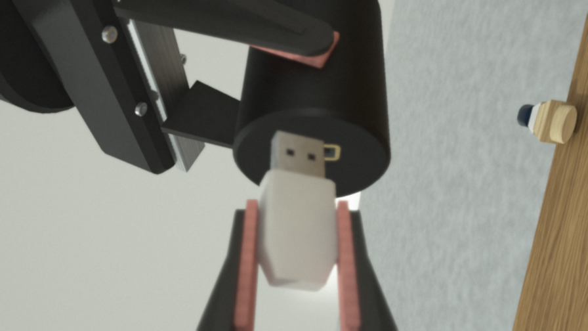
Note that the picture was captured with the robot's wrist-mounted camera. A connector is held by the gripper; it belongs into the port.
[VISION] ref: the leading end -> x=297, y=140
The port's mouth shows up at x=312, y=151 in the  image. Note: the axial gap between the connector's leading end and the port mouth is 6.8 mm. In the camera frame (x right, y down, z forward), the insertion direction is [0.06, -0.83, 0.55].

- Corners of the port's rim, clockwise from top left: x=290, y=145, x=336, y=147, x=334, y=157, x=290, y=155
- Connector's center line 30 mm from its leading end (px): x=297, y=256
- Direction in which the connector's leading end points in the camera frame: [0.01, -0.83, 0.56]
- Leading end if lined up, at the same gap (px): x=311, y=172
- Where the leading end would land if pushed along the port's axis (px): x=299, y=118
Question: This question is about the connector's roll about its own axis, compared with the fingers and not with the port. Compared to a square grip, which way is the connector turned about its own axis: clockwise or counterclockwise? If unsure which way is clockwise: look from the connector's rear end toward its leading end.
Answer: Clockwise
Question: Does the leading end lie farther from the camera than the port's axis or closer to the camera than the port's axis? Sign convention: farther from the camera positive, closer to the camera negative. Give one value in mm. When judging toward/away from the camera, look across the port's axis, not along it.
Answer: -14
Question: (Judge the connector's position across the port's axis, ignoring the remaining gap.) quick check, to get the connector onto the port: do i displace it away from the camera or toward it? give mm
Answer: away from the camera, 14 mm
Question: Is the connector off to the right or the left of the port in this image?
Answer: The left
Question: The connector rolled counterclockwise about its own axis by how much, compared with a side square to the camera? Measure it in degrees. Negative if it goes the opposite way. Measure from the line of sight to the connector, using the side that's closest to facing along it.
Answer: -20.3
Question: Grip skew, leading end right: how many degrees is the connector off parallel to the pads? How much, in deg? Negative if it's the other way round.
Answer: 0.0
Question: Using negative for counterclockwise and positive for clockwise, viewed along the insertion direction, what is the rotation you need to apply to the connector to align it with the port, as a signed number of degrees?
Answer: -20.3°
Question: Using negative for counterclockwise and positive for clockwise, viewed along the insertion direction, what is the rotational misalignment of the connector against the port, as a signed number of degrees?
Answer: +20.3°
